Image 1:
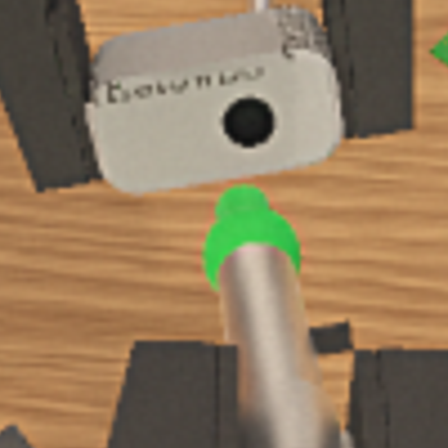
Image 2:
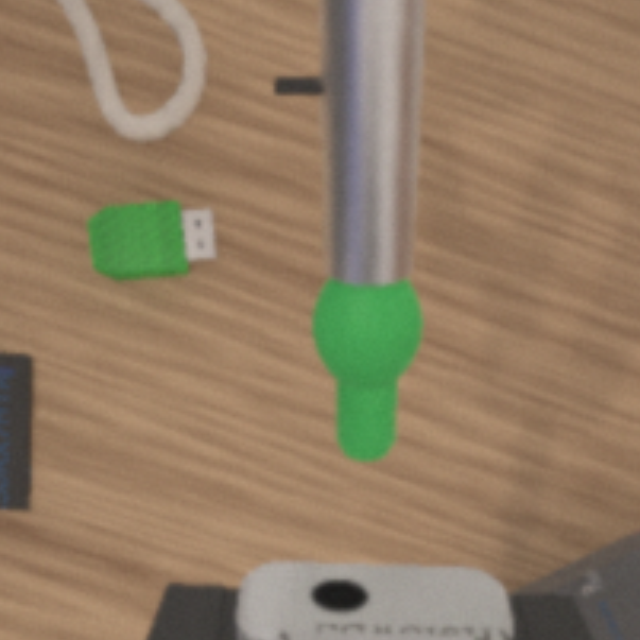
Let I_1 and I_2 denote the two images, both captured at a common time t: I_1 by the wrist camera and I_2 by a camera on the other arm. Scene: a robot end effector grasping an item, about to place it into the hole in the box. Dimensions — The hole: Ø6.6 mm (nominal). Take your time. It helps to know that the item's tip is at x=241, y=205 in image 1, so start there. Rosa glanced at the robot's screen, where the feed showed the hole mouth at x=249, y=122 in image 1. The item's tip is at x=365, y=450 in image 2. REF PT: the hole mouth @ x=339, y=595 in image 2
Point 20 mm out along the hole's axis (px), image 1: x=257, y=195
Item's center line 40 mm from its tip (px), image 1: x=277, y=387
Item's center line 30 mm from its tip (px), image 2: x=370, y=129
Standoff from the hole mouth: 17 mm
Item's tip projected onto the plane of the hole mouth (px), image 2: x=357, y=583
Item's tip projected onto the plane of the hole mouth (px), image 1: x=236, y=143
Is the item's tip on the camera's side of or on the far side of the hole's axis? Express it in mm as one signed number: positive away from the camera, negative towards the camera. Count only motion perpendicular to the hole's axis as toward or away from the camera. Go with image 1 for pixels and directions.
3
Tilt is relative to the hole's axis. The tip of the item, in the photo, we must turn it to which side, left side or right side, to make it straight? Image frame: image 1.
right
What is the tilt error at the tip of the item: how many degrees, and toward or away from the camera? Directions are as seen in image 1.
2° away from the camera
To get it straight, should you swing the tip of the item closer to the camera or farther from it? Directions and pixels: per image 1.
closer
